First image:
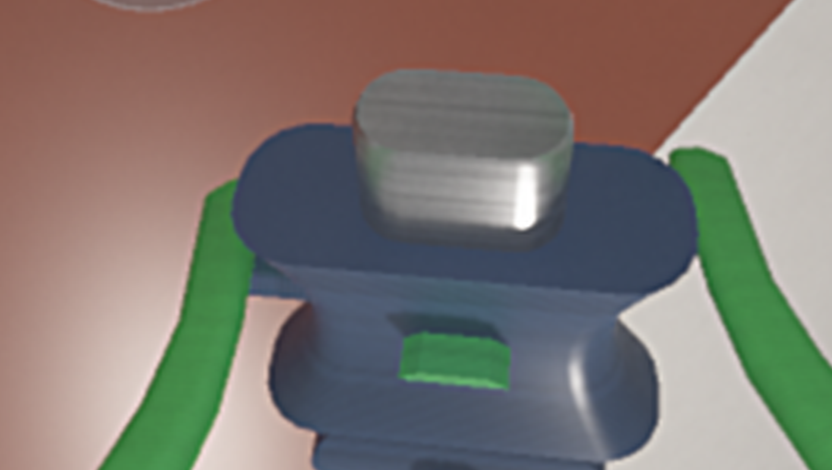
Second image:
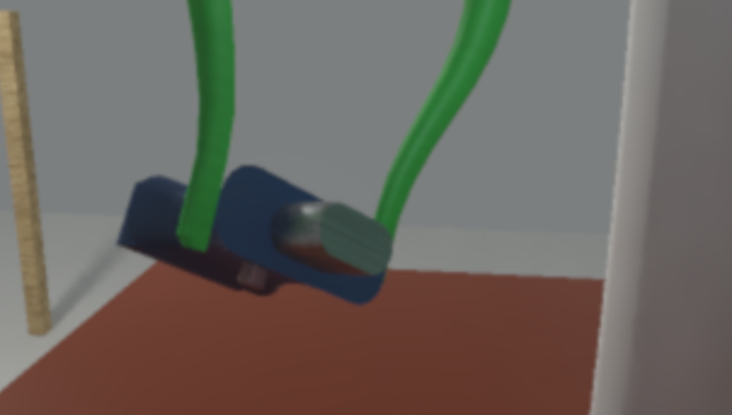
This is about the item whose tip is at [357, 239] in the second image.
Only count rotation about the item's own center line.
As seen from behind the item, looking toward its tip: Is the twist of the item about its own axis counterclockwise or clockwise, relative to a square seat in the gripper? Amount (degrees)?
8° counterclockwise

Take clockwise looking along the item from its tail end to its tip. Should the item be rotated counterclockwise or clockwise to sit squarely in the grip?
clockwise

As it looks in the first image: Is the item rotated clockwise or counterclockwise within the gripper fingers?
clockwise
